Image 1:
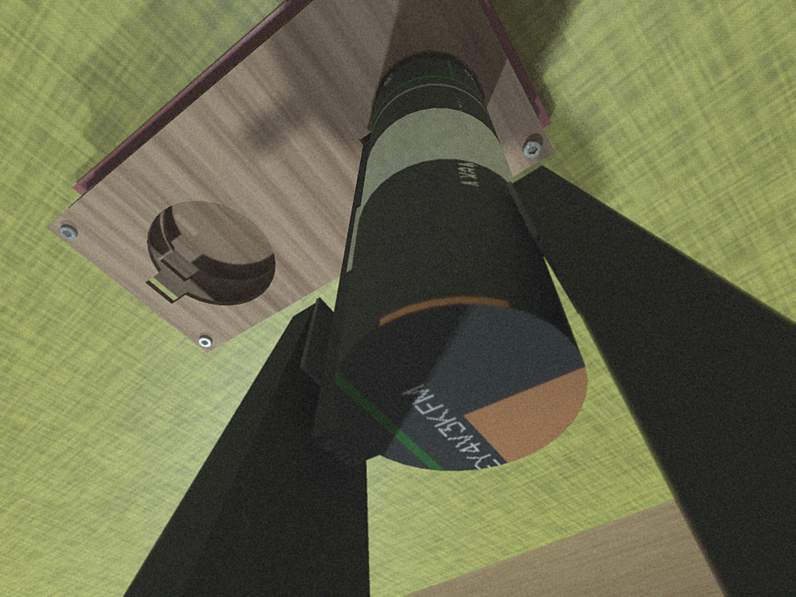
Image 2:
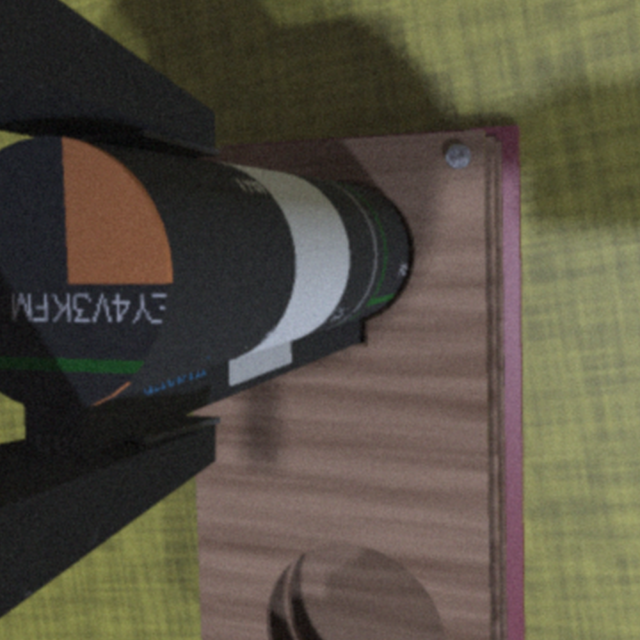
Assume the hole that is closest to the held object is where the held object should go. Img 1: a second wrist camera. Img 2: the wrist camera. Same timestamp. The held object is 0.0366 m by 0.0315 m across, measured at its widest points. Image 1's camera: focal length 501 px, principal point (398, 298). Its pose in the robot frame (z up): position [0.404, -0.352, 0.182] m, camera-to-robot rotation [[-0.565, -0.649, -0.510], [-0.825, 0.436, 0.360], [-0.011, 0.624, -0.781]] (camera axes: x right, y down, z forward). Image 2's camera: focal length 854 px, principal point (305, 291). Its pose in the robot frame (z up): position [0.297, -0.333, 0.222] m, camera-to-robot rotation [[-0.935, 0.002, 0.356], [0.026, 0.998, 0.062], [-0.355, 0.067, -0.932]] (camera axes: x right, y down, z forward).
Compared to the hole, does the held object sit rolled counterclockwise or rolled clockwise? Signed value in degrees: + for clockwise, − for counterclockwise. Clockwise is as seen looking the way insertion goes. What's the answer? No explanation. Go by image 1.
0
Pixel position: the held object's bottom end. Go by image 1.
(429, 115)
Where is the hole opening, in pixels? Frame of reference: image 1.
(428, 112)
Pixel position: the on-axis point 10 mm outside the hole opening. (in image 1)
(429, 124)
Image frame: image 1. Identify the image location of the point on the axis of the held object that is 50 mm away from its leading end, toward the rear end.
(437, 195)
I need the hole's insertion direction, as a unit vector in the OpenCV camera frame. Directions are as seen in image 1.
[0.01, -0.62, 0.78]
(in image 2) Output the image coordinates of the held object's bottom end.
(341, 252)
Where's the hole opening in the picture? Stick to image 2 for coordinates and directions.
(344, 252)
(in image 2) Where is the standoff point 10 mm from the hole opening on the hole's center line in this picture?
(330, 253)
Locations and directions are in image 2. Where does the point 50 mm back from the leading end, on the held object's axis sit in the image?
(250, 259)
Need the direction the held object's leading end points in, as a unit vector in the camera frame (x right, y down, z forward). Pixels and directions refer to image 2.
[0.36, -0.07, 0.93]
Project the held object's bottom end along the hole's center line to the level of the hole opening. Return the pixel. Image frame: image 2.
(344, 251)
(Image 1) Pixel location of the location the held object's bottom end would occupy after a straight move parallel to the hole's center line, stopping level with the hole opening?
(428, 112)
